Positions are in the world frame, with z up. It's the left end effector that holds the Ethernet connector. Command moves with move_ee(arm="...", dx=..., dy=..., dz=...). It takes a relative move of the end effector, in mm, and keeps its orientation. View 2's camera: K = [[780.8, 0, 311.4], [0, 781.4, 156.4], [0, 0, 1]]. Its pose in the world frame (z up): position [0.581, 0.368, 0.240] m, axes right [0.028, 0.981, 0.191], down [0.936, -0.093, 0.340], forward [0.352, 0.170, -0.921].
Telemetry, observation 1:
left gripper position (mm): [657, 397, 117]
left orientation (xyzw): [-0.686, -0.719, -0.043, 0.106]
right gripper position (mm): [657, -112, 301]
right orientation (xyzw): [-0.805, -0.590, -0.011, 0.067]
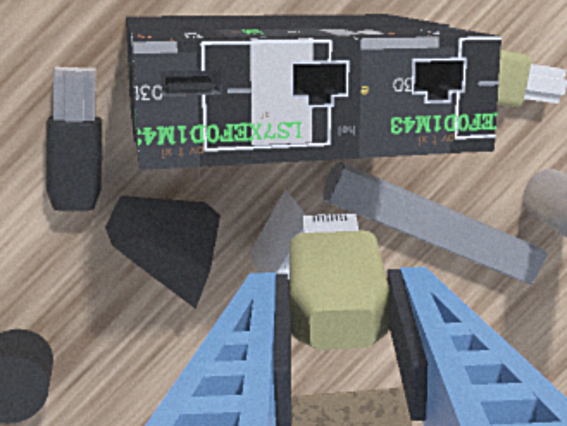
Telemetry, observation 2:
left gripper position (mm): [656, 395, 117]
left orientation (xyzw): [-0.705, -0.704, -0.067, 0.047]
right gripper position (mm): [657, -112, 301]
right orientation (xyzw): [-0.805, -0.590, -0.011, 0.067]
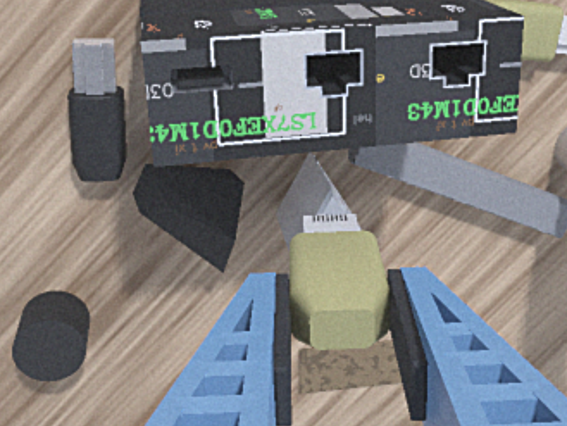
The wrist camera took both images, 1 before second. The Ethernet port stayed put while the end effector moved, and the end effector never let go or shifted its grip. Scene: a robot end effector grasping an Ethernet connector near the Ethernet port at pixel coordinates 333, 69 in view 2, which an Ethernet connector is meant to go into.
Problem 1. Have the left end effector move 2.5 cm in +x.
move_ee(arm="left", dx=25, dy=0, dz=0)
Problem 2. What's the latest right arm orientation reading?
[-0.805, -0.590, -0.011, 0.067]
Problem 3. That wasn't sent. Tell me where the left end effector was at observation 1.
[657, 397, 117]
